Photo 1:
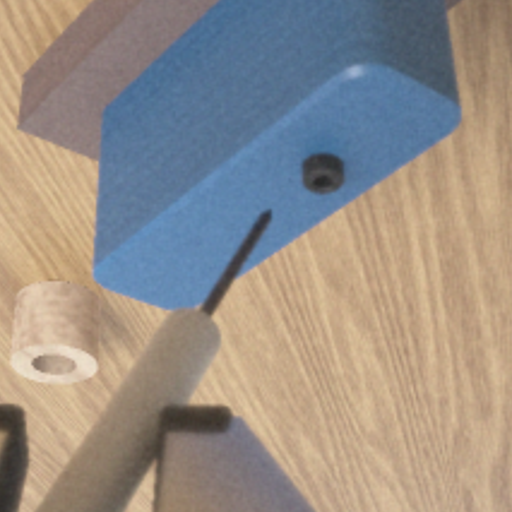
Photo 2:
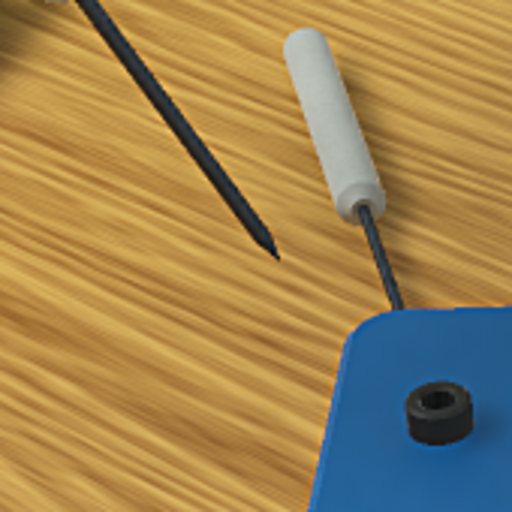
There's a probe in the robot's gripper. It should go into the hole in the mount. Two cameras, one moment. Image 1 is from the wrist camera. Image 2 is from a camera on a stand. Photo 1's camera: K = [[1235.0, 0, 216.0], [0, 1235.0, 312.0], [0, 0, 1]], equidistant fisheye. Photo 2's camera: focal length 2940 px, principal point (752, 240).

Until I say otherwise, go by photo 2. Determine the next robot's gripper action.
Tilt the probe's tail end 29 degrees to the right and 19 degrees nearer to the camera, pivoting on its tip. Shift the probe 1.44 cm to the right and 0.80 cm nearer to the camera. Then slide it straight in.

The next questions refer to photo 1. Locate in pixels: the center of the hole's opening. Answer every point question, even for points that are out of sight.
(323, 183)

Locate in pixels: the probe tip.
(270, 209)

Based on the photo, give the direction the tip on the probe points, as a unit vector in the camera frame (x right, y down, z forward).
[0.31, -0.50, 0.81]

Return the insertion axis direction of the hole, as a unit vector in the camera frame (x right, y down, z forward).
[0.00, -0.87, 0.48]

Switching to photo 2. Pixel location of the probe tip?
(279, 259)

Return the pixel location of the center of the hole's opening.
(437, 397)

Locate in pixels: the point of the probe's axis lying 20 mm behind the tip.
(162, 103)

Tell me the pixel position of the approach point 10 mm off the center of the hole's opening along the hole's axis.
(429, 316)

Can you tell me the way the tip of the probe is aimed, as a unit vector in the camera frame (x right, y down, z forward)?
[0.55, 0.79, 0.25]

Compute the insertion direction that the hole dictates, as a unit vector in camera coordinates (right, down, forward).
[0.03, 0.86, 0.51]

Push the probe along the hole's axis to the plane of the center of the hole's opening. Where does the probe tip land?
(295, 373)

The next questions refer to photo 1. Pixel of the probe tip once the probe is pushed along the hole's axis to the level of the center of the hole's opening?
(268, 133)
